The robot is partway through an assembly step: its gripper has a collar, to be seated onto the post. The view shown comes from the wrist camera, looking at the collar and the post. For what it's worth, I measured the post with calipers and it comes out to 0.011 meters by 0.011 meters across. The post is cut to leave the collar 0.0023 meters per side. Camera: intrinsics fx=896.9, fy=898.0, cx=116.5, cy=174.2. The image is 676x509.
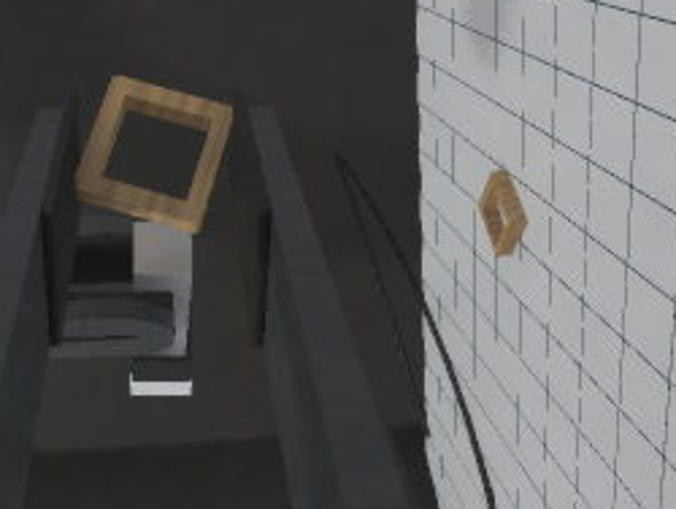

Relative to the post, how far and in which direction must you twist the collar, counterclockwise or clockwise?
Twist it 18° counterclockwise.

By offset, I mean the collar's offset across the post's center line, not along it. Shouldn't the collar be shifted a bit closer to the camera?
Yes

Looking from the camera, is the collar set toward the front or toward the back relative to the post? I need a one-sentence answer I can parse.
It is set toward the back.

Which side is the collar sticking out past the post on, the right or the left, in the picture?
left

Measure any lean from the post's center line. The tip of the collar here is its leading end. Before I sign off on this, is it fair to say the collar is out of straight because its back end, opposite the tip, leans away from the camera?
No

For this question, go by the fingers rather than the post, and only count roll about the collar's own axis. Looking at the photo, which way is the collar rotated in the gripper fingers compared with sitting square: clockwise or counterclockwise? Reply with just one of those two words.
clockwise
